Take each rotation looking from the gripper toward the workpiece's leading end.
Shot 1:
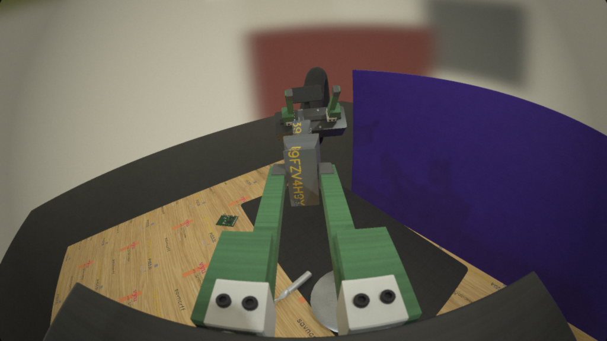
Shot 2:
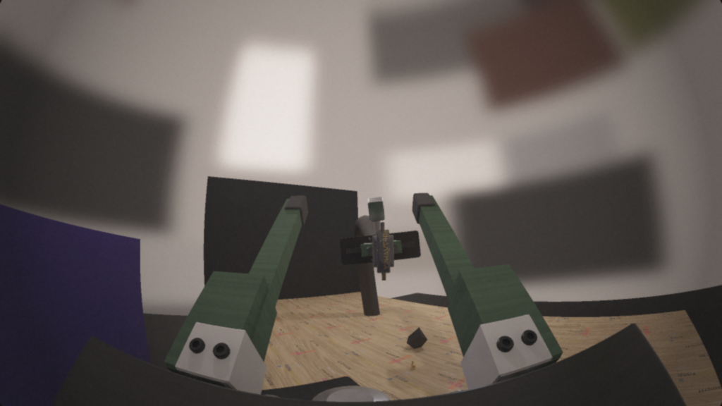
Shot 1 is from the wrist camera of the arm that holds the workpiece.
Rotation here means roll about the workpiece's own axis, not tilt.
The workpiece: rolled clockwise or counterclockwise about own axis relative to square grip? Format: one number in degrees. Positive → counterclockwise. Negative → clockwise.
+4

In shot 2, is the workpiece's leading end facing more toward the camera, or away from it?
Toward

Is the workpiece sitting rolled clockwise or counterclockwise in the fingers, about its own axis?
Counterclockwise
